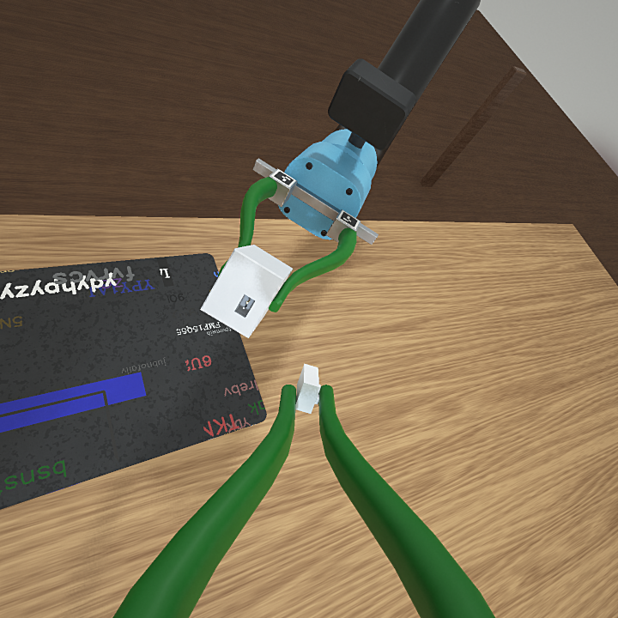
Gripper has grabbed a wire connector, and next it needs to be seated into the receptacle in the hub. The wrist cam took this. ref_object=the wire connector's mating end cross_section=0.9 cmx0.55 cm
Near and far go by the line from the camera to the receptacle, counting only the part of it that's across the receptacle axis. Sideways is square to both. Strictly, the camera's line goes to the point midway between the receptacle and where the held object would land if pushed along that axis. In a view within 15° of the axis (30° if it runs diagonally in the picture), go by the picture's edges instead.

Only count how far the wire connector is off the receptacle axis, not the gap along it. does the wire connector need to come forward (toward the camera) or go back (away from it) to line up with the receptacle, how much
forward, 6.3 mm

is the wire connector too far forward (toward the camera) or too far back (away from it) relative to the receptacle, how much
too far back, 6.3 mm

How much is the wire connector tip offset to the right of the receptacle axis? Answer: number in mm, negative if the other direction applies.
35.6

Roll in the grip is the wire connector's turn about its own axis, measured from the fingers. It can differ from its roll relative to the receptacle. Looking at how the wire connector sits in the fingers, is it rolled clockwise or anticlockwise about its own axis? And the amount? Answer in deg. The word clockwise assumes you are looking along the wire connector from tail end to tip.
clockwise, 18 degrees

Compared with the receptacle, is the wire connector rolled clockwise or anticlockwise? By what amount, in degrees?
anticlockwise, 13 degrees

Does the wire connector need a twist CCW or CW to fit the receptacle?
It needs a 13° twist CW.

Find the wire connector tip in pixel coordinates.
x=307, y=375

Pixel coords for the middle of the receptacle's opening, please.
x=244, y=306

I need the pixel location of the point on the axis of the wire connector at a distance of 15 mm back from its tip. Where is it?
x=307, y=395

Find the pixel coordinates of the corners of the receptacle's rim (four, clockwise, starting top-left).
x=244, y=294, x=255, y=300, x=245, y=318, x=234, y=311

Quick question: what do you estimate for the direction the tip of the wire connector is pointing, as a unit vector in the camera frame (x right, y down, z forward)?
[0.00, -0.28, 0.96]

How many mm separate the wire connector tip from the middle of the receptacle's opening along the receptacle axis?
28.5 mm

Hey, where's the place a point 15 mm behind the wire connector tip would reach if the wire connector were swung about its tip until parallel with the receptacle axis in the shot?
x=305, y=391

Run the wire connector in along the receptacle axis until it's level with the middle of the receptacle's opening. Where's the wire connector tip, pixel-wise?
x=310, y=352

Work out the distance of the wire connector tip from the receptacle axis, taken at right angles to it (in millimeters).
36.2 mm
